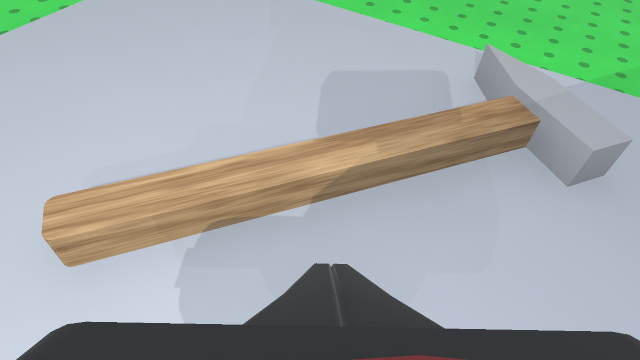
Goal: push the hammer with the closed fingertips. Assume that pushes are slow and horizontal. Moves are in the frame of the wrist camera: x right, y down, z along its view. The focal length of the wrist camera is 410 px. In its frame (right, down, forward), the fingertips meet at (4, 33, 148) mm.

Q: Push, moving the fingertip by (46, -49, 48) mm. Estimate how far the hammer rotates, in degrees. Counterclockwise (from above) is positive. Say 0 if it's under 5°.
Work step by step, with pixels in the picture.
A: The push goes from (330, 271) to (424, 146).
In the picture, it goes mostly up.
The center of mass is at (517, 122). Projected to the push's height, it's at (515, 127).
The push's line passes left of the center of mass.
Pushing up, left of the center of mass, turns it clockwise.
Answer: -10

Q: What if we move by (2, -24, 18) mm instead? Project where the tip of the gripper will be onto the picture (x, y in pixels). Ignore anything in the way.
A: (333, 201)
